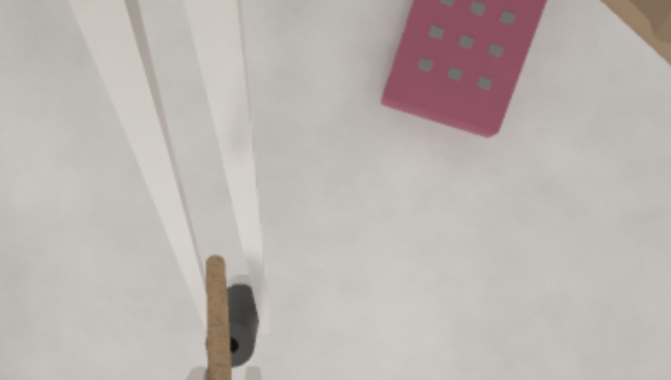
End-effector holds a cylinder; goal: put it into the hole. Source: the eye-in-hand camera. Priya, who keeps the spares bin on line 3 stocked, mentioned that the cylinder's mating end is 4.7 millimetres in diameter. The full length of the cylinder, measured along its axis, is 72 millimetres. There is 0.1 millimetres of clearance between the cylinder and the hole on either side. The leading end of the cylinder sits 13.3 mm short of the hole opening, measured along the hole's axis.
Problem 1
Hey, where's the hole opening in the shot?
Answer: (229, 345)

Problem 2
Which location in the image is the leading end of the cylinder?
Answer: (215, 263)

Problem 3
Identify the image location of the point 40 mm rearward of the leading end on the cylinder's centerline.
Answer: (219, 364)

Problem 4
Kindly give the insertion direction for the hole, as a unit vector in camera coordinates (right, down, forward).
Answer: [0.06, -0.40, 0.91]

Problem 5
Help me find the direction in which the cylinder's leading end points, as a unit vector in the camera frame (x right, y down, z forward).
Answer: [-0.07, -0.60, 0.80]

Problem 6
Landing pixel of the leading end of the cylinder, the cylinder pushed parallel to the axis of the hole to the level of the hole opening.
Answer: (221, 248)

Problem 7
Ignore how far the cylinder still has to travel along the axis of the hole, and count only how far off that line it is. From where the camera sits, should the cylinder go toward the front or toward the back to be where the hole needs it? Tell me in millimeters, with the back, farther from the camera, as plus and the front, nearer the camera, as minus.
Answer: +25.4 mm

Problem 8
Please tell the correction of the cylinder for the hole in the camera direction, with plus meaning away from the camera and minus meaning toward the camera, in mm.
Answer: +25.4 mm

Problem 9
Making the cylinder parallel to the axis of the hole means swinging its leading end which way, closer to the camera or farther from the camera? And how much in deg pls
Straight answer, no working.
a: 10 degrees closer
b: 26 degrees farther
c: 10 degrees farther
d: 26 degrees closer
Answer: c

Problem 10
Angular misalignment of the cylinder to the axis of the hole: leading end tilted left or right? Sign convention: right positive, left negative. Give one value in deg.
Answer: -11

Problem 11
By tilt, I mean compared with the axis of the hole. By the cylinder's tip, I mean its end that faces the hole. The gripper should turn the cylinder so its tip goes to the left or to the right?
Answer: So the tip goes to the right.
